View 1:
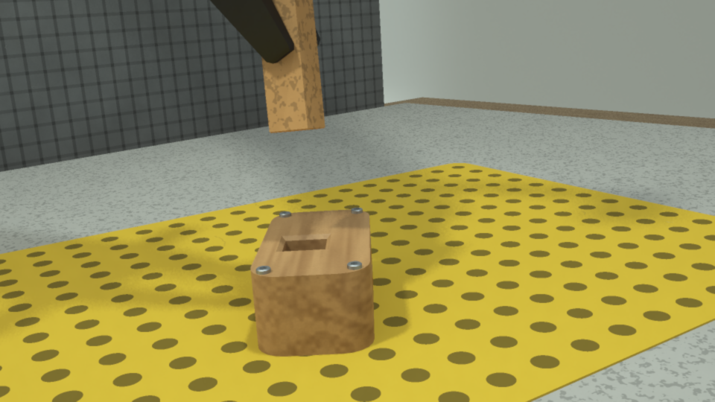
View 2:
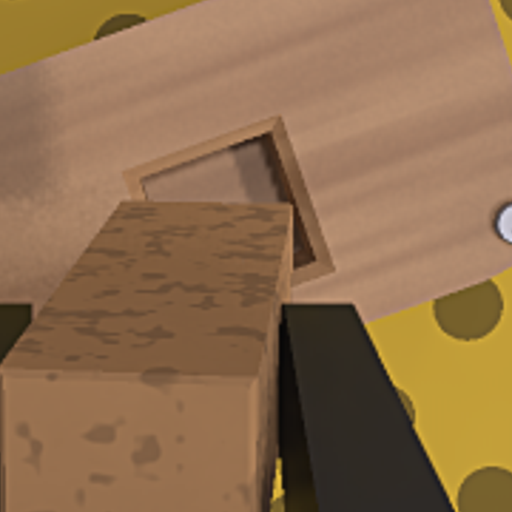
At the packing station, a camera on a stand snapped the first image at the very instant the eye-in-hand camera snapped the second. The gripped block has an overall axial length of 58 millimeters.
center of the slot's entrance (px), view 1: (304, 242)
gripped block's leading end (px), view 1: (297, 130)
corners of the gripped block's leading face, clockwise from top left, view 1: (271, 133), (307, 129), (323, 128), (289, 131)
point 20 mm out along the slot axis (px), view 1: (300, 193)
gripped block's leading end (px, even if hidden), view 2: (206, 284)
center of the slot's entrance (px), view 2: (229, 221)
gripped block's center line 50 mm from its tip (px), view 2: (141, 458)
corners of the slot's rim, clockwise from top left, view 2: (139, 179), (272, 131), (318, 263), (186, 310)
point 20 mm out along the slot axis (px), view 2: (240, 241)
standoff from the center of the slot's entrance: 43.8 mm
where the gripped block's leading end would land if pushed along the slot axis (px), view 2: (188, 232)
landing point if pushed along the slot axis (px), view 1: (306, 238)
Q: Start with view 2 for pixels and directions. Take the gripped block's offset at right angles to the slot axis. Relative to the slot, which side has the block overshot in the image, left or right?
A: Left
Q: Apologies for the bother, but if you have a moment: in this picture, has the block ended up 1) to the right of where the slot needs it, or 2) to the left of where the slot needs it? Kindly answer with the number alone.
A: 2
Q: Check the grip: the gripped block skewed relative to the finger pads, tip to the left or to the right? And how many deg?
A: right, 9°
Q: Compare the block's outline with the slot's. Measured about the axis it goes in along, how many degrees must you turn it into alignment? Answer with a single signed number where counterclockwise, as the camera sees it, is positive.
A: +20 degrees
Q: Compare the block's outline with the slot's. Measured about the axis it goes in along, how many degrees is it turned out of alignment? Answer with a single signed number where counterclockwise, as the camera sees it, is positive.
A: -20 degrees
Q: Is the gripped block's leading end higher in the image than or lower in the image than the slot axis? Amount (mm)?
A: lower, 1.4 mm
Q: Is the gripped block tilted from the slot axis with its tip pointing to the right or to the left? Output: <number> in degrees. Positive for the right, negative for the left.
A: 8
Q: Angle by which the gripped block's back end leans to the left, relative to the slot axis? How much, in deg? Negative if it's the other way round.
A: 8
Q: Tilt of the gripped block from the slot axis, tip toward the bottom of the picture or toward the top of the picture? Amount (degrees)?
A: up, 5°
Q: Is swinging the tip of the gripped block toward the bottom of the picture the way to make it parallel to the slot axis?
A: yes
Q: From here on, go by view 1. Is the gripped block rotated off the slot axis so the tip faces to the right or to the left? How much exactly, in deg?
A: right, 1°
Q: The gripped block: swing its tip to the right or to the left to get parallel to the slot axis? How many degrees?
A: left, 1°
